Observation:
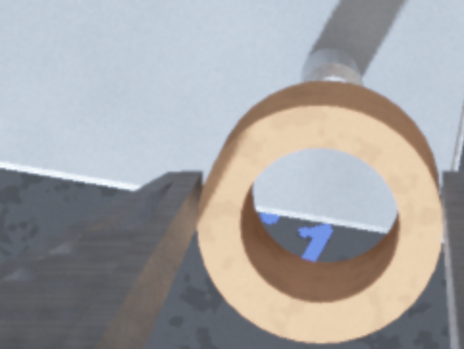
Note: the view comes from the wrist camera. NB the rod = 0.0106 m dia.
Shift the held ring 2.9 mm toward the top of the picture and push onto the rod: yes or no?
No. Tilt the held ring's rear end 4° to the right and 4° toward the top of the picture, pivoting on its leading end. Then make that move, and slide it straight on.
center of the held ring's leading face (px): (327, 191)
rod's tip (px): (333, 96)
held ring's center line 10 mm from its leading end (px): (322, 212)
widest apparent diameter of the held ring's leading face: 226 px
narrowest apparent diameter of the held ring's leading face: 217 px
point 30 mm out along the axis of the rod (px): (337, 120)
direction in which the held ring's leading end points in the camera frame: [0.00, -0.23, 0.97]
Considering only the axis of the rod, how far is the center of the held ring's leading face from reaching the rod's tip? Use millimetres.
Hard to tell from nearly end-on: probably 49 to 77 mm. A side view would help.
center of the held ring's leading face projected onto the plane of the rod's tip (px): (320, 114)
